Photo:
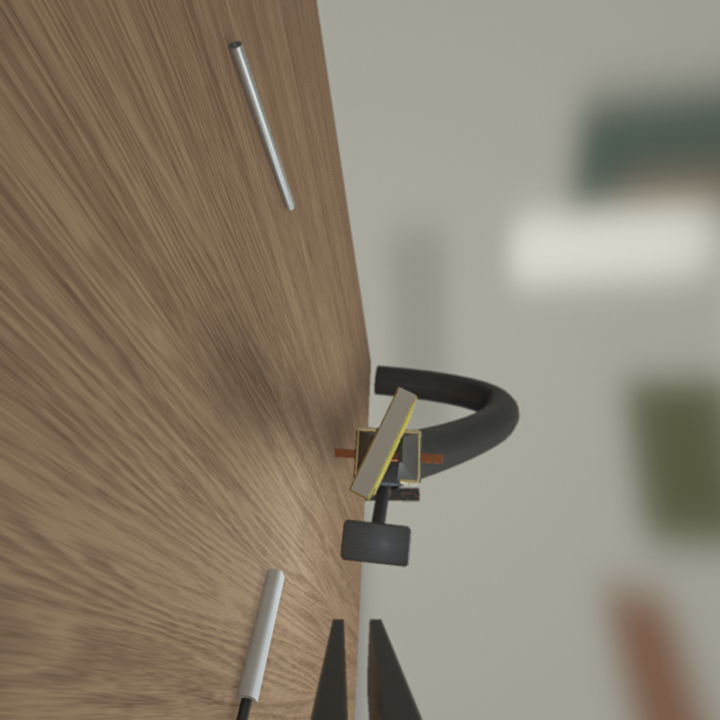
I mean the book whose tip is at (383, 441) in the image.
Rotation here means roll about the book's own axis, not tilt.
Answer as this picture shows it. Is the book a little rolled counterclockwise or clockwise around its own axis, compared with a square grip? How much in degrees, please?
clockwise, 23 degrees
